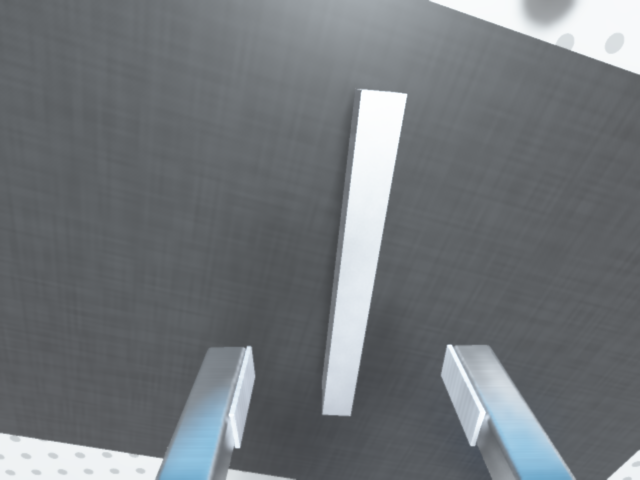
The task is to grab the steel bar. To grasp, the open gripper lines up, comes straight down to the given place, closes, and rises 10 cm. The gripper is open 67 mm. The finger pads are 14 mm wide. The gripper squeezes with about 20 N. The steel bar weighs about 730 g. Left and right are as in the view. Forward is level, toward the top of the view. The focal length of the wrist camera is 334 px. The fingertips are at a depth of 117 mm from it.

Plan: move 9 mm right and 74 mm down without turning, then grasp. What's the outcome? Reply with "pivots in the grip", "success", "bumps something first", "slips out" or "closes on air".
success
